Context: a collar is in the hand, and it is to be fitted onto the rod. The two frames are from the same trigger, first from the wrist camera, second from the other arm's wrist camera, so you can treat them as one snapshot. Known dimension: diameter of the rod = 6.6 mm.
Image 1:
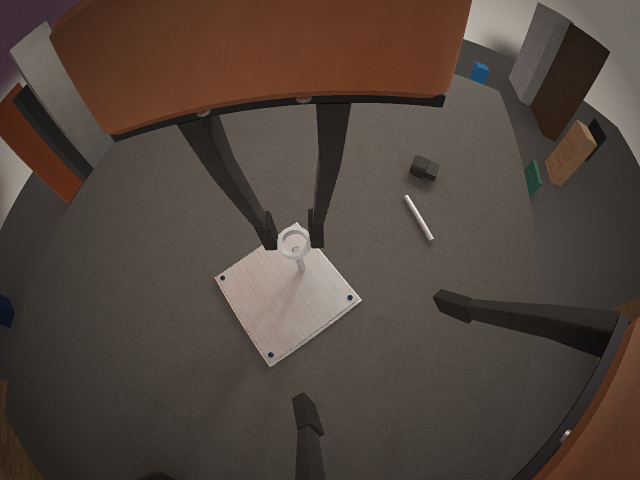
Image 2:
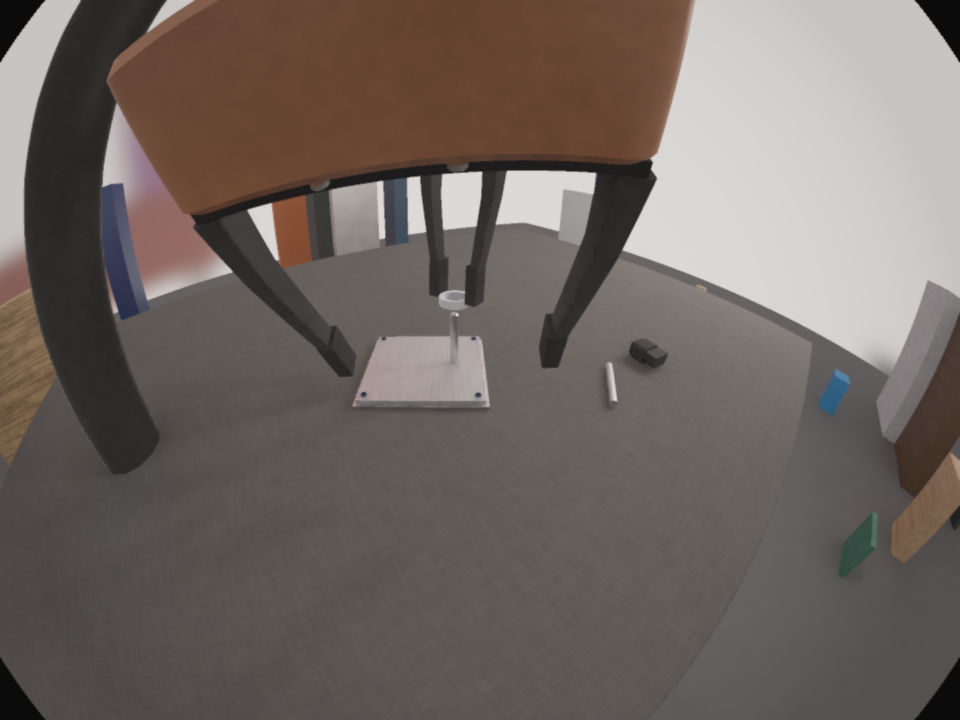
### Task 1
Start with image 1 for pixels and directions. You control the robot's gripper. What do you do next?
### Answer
It's lined up and straight, so push it straight on.
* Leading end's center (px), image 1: (295, 244)
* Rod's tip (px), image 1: (296, 250)
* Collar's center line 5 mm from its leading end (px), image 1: (294, 241)
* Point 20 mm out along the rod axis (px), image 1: (292, 238)
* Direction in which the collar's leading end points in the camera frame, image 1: [0.04, 0.44, 0.90]
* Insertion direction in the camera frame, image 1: [0.04, 0.44, 0.90]
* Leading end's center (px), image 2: (454, 303)
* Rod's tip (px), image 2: (454, 313)
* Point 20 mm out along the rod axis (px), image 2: (454, 288)
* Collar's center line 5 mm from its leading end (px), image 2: (454, 297)
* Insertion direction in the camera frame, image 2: [-0.03, 0.85, 0.53]
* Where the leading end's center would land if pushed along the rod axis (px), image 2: (454, 313)
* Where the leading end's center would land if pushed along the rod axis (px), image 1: (296, 249)
